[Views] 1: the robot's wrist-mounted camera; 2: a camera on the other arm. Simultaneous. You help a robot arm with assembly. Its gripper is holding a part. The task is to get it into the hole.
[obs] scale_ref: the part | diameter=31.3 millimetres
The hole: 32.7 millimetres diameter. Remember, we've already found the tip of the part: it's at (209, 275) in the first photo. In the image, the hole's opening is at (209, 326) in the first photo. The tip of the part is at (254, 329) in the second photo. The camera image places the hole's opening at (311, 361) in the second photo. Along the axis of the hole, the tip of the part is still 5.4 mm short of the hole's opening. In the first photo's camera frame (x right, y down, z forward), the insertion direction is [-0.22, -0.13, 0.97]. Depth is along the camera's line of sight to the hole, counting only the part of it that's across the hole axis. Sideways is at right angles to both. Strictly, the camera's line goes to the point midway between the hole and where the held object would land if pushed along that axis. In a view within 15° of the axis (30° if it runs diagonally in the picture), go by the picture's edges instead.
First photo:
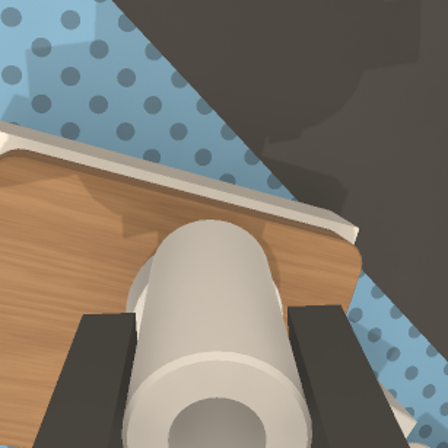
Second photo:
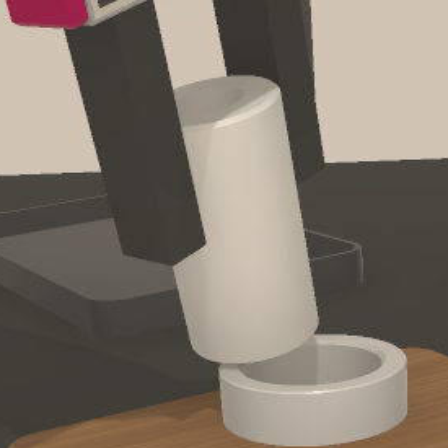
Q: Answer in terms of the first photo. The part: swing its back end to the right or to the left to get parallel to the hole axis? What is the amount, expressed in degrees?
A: 14° right

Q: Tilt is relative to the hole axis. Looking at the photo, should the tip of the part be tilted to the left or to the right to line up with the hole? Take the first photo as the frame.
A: To the left.

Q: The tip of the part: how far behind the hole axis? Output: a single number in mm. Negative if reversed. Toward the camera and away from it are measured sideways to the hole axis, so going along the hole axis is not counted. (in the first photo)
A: -15.9

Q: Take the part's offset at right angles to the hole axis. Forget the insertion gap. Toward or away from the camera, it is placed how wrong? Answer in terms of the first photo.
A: Too much toward the camera

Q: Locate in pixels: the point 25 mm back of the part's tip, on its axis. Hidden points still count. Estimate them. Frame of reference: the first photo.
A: (212, 329)

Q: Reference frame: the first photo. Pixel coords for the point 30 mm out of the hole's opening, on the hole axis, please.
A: (242, 390)

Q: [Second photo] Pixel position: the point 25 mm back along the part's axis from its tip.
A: (235, 234)

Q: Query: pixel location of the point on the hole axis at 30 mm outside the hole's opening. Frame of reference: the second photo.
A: (304, 233)

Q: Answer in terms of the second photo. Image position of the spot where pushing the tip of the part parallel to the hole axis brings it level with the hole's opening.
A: (256, 351)

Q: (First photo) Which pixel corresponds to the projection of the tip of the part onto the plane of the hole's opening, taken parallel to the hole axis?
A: (205, 267)

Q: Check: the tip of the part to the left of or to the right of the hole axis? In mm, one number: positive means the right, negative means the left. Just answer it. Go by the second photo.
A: -13.1

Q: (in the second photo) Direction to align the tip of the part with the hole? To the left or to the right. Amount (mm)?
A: 13.1 mm right
